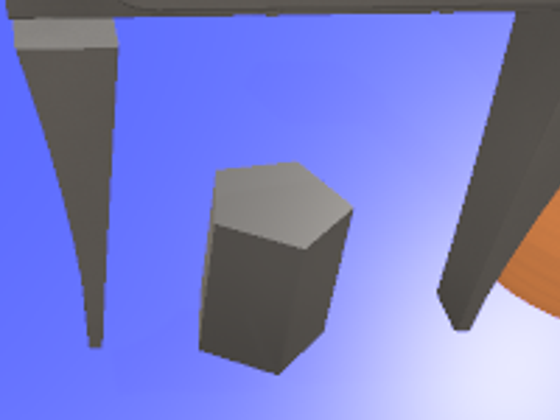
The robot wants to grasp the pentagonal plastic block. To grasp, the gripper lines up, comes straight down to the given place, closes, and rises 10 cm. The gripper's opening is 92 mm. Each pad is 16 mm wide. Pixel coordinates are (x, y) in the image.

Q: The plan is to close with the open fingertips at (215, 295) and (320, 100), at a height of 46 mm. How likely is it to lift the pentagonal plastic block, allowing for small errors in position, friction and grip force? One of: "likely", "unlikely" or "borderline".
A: unlikely
